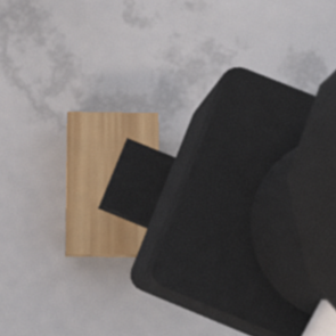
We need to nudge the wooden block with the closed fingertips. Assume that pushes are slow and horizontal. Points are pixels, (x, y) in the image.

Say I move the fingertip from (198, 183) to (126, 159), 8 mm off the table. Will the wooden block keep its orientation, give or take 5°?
No
